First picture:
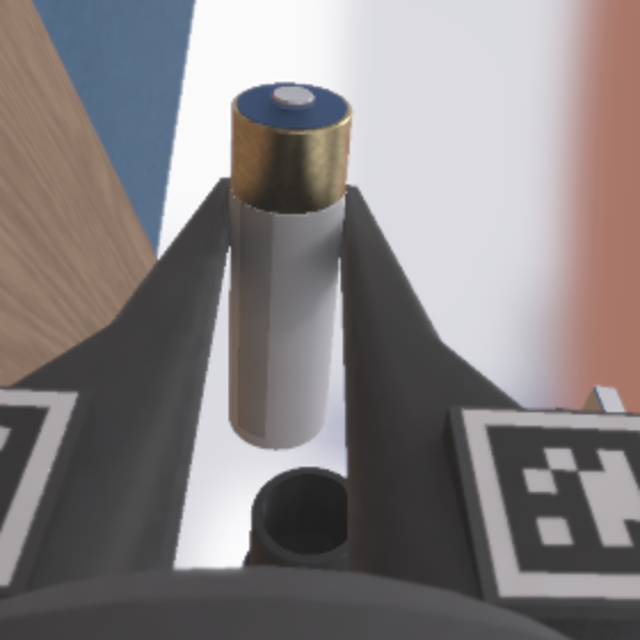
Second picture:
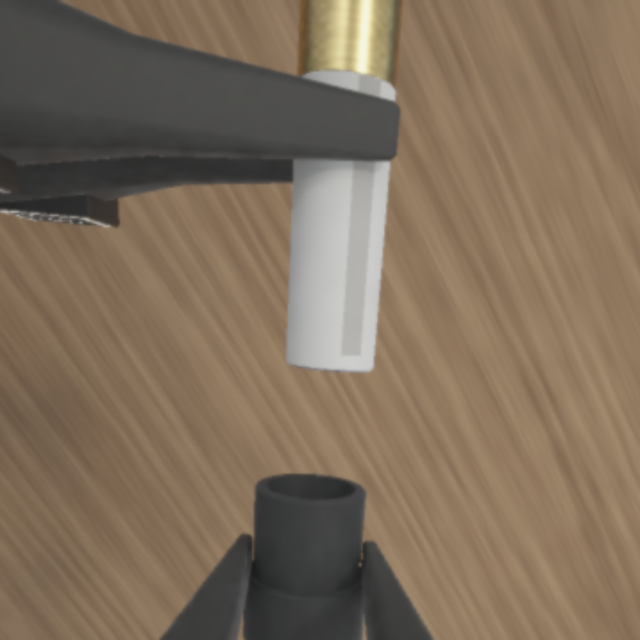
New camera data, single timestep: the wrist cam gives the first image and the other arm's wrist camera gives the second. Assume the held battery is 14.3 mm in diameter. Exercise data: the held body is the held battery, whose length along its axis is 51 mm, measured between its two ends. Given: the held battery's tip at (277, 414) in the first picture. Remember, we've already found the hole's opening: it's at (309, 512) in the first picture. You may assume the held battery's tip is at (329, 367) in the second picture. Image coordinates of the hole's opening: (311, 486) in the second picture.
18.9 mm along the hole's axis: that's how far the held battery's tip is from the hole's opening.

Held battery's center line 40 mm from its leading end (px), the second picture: (346, 80)
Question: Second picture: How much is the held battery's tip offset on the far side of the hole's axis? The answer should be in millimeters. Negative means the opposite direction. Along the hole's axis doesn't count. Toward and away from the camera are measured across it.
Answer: 5.8
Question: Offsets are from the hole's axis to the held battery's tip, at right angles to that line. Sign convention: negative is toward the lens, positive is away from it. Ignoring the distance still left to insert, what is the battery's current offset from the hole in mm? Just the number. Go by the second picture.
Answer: 5.8
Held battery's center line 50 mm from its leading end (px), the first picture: (292, 103)
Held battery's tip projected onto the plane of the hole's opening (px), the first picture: (273, 500)
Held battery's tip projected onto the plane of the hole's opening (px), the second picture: (323, 478)
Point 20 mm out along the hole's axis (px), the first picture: (317, 419)
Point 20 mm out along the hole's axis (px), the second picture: (317, 362)
